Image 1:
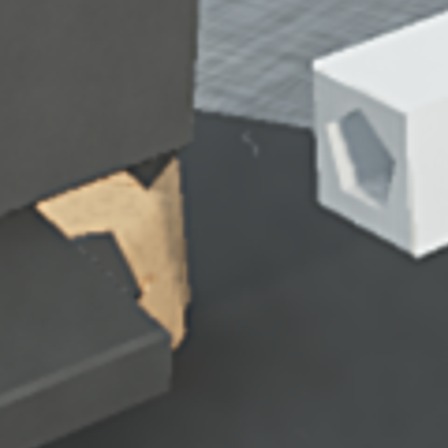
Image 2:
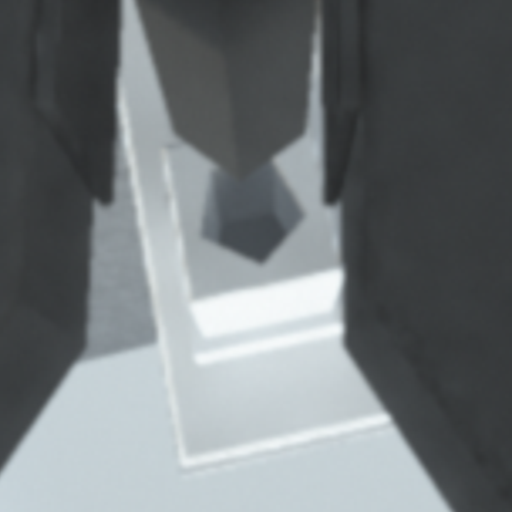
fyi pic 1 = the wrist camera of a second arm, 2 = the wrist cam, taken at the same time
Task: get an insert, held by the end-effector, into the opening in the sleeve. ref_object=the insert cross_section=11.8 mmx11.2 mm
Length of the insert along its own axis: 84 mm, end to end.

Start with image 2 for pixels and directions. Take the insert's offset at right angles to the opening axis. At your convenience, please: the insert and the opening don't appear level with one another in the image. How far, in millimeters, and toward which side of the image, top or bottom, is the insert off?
Toward the top, 2.1 mm

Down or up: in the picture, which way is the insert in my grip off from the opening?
up

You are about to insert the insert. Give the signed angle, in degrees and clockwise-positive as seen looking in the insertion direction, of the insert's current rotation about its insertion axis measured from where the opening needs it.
+12°

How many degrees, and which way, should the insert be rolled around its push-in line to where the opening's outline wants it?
12° counterclockwise.

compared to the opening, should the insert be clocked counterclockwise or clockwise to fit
counterclockwise
